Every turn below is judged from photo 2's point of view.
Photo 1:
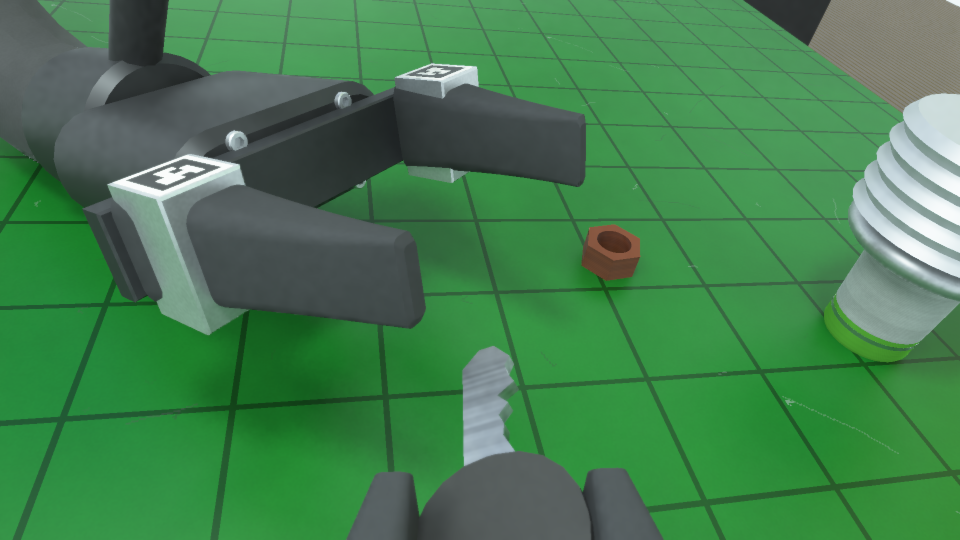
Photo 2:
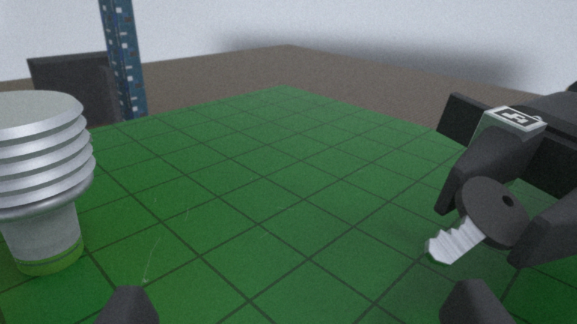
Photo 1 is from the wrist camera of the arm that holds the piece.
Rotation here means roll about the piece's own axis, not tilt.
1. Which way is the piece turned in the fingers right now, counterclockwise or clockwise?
Clockwise
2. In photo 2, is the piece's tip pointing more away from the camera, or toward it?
Toward
